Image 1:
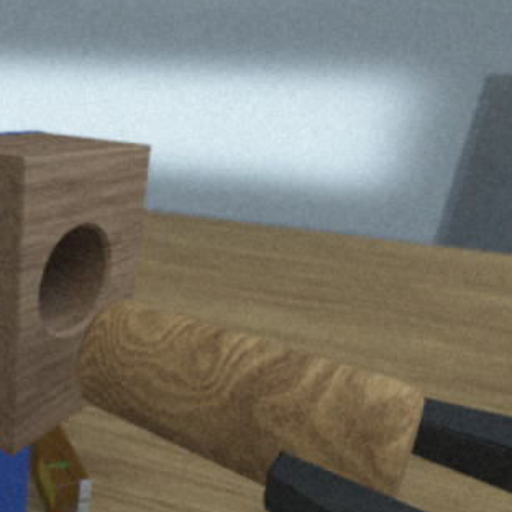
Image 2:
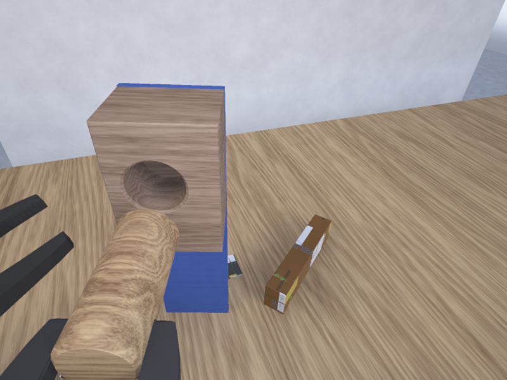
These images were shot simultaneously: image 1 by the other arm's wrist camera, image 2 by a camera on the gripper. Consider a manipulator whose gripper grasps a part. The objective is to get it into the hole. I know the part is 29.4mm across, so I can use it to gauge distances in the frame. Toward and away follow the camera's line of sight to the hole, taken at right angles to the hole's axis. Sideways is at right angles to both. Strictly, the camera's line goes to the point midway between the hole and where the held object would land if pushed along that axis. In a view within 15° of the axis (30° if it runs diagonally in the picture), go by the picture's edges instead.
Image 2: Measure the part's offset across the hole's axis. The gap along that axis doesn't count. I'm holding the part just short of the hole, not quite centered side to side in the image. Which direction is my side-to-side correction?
Leftward.
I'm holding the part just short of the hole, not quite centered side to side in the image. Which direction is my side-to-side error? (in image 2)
Rightward.
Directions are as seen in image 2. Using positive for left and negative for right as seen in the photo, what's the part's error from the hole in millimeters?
-4.3 mm
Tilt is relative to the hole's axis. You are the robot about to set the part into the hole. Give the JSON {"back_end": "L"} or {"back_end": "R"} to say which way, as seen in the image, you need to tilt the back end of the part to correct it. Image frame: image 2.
{"back_end": "R"}
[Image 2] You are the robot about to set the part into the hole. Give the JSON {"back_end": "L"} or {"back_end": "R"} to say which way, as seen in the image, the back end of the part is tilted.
{"back_end": "L"}
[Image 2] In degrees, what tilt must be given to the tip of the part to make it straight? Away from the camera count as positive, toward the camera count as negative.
-2°
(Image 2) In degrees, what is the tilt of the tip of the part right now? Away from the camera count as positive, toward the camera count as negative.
+2°
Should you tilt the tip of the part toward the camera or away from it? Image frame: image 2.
toward
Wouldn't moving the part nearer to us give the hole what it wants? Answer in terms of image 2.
Yes
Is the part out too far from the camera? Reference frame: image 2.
Yes
